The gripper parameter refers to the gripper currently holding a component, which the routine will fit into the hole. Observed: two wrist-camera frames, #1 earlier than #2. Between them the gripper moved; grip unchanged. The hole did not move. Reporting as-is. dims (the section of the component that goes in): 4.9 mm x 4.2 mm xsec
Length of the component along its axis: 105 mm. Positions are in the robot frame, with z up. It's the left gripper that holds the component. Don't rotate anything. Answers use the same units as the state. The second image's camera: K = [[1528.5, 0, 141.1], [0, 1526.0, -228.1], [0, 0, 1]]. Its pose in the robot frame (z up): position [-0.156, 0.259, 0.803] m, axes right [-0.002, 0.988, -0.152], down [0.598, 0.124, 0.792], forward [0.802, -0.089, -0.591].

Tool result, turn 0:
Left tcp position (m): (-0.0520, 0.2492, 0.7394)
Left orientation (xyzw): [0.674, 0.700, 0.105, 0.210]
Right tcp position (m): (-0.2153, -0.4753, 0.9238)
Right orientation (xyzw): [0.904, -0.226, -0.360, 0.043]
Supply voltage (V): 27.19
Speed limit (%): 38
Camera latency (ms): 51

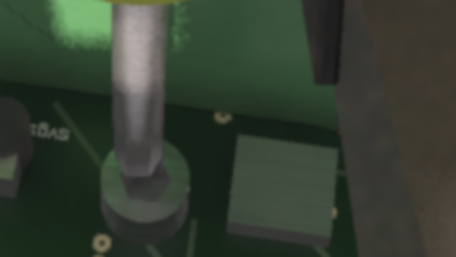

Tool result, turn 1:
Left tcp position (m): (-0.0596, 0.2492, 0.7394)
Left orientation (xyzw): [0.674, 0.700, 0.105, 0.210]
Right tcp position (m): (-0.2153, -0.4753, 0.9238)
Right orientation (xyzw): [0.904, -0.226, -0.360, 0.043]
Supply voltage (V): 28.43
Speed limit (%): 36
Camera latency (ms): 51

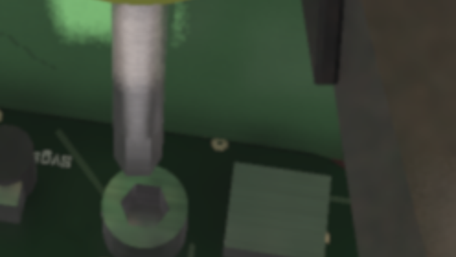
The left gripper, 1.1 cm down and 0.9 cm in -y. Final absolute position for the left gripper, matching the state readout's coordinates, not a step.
(-0.0596, 0.2402, 0.7284)
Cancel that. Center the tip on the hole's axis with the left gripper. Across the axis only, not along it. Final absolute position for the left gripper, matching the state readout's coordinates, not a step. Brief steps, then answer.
Now at (-0.0596, 0.2492, 0.7394)
Move by (0.0000, 0.0008, 0.0001)
x: -0.0596 + 0.0000 = -0.0596
y: 0.2492 + 0.0008 = 0.2500
z: 0.7394 + 0.0001 = 0.7395
Final answer: (-0.0596, 0.2500, 0.7395)
